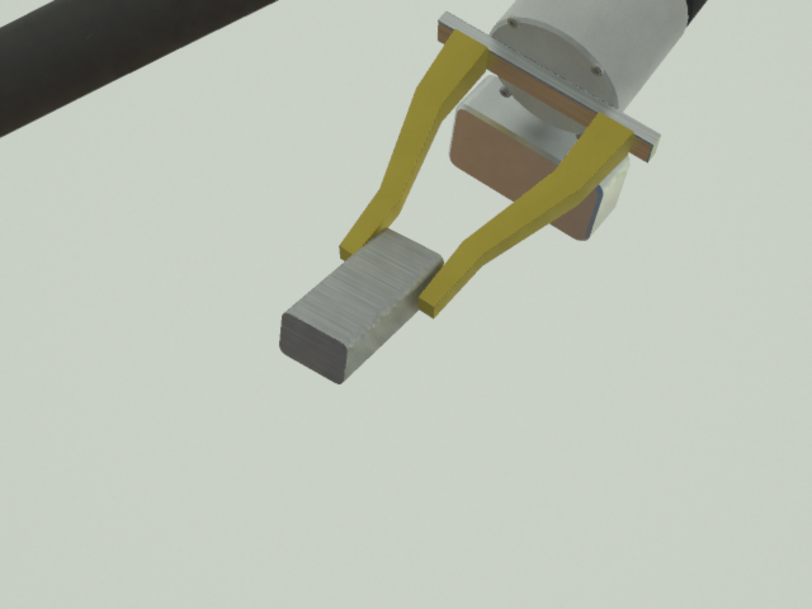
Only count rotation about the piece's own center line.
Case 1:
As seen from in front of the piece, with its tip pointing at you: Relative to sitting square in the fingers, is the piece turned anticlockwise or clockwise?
anticlockwise
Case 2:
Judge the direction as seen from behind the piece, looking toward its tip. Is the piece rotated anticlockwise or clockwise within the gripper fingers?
clockwise
